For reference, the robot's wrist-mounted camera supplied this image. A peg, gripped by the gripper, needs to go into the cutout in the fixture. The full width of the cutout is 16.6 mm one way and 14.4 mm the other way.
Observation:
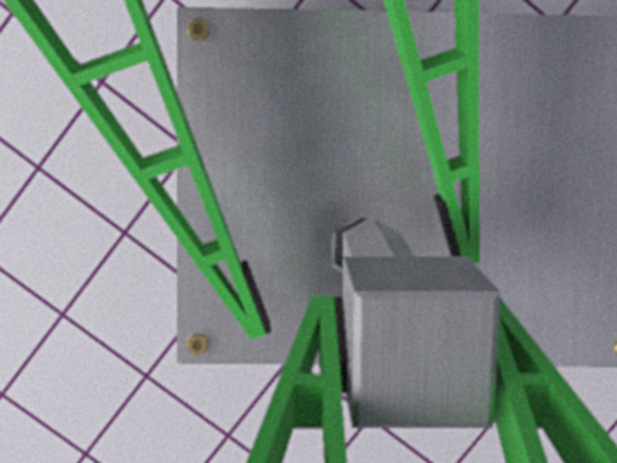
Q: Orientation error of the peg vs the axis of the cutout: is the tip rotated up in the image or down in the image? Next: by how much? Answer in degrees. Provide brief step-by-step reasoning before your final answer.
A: Tip at (371, 248)
50 mm back along its center line: (395, 299)
If it were straight, that would be at (404, 286)
The difference has a component of 12.6 px down in the image
At about 5.37 px/mm, that's 12.6 / 5.37 = 2.3 mm
Its back end leans asin(2.3 / 50) = 3° that way, so its tip points up in the image
=> 3° up
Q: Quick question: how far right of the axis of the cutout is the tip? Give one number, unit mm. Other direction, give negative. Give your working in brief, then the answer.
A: Tip at (371, 248), cutout at (362, 249)
Gap along the axis ≈ 28.6 mm
Pushed straight in, it lands at (357, 233)
Its miss has a component of 5.3 px left
Scale that way ≈ 3.82 px/mm
Offset = 5.3 / 3.82 = 1.4 mm
=> -1.4
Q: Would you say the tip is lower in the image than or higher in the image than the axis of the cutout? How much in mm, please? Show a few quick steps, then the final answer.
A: Tip at (371, 248), cutout at (362, 249)
Gap along the axis ≈ 28.6 mm
Pushed straight in, it lands at (357, 233)
Its miss has a component of 15.8 px up in the image
Scale that way ≈ 3.8 px/mm
Offset = 15.8 / 3.8 = 4.2 mm
=> 4.2 mm higher
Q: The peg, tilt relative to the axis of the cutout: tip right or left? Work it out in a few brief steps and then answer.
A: Tip at (371, 248)
50 mm back along its center line: (395, 299)
If it were straight, that would be at (404, 286)
The difference has a component of 9.2 px left
At about 5.43 px/mm, that's 9.2 / 5.43 = 1.7 mm
Its back end leans asin(1.7 / 50) = 2° that way, so its tip points right
=> right
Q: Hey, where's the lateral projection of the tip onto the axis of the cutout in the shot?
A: (376, 266)
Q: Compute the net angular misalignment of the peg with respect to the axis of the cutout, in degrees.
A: 3
